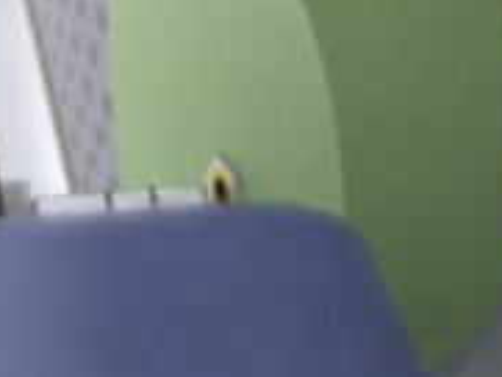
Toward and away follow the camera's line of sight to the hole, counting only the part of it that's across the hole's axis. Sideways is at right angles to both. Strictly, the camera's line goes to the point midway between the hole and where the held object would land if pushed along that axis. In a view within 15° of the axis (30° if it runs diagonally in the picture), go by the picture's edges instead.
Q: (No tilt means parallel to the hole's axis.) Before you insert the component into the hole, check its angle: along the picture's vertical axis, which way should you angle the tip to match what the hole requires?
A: Up
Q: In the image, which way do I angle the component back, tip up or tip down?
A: Tip up
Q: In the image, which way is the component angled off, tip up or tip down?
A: Tip down
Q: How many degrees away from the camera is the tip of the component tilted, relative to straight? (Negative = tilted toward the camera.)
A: -7.1°
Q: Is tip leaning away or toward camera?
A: toward
